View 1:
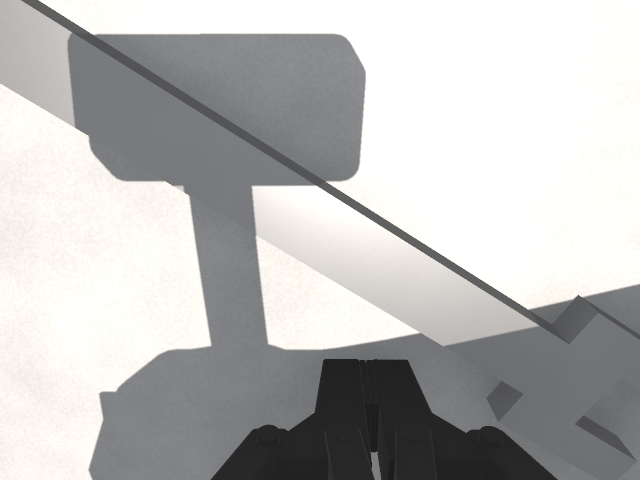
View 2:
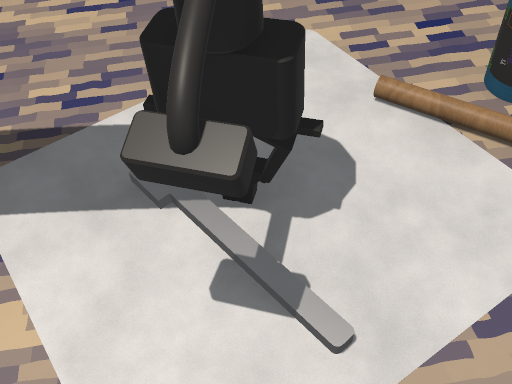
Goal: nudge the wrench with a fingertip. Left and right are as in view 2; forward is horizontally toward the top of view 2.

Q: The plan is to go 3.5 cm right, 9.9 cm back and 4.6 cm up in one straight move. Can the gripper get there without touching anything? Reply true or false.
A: true
